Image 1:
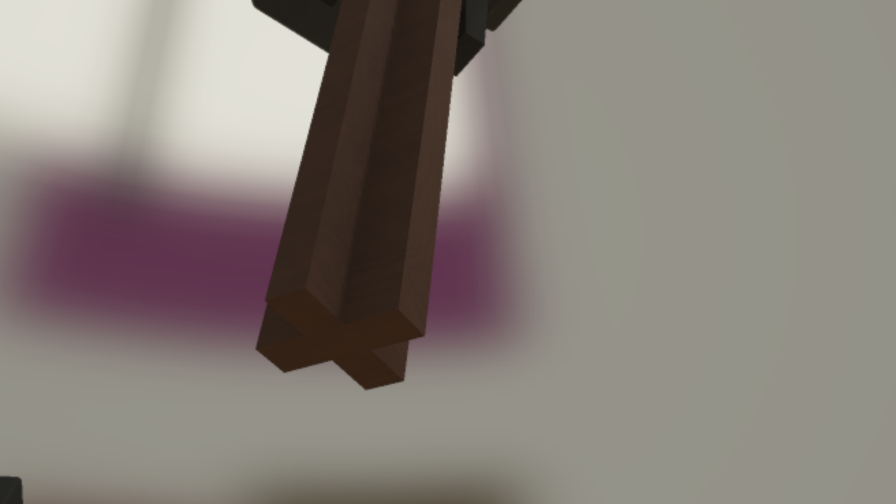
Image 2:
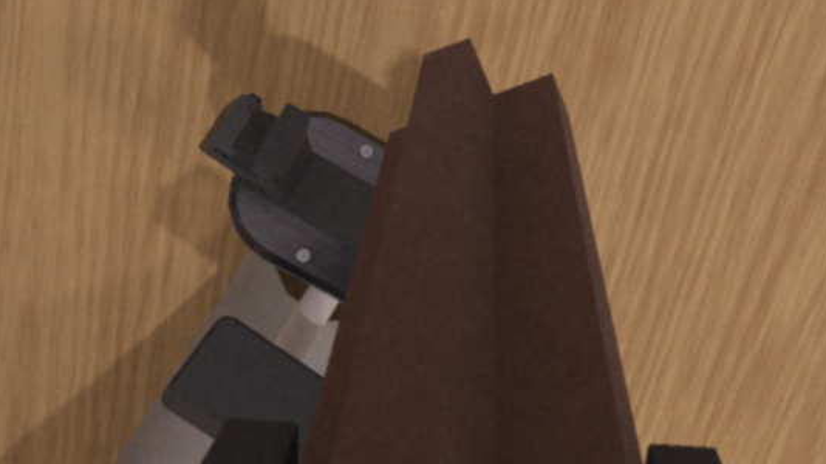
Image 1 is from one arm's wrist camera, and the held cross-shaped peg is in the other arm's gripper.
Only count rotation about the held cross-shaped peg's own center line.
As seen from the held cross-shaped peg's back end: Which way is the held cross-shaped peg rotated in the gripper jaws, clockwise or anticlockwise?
Anticlockwise
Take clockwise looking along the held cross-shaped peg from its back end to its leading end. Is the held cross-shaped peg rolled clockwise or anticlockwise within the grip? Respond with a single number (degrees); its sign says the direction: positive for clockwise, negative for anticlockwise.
-25
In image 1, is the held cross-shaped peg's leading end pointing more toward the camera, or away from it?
Toward
